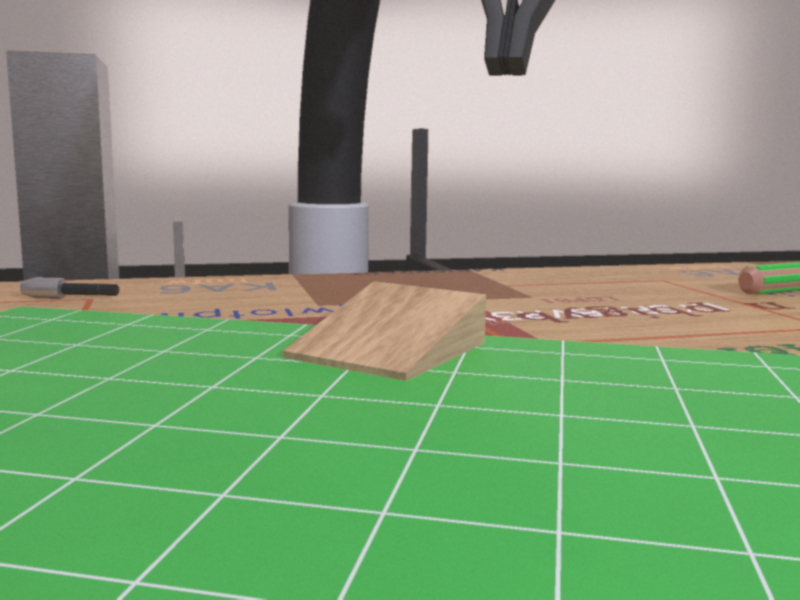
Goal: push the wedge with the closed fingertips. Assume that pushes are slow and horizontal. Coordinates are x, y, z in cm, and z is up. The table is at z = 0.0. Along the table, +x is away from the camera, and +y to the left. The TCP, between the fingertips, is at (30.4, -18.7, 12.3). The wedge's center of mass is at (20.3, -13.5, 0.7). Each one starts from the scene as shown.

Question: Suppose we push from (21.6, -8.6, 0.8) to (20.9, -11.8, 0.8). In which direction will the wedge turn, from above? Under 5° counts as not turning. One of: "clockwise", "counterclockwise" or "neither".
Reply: neither

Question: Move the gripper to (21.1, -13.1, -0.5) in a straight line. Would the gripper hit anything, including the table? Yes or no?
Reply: Yes

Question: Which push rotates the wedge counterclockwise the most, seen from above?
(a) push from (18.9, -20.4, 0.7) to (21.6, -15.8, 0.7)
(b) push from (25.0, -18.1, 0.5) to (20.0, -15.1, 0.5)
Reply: (a)

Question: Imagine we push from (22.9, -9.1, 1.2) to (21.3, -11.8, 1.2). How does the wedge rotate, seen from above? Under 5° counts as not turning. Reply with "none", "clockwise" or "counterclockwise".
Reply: none

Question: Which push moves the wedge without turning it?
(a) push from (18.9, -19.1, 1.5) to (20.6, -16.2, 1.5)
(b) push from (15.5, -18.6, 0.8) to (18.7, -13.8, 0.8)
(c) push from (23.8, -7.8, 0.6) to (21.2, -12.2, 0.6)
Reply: (c)

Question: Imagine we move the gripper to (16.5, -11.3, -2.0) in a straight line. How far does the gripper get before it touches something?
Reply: About 15.1 cm
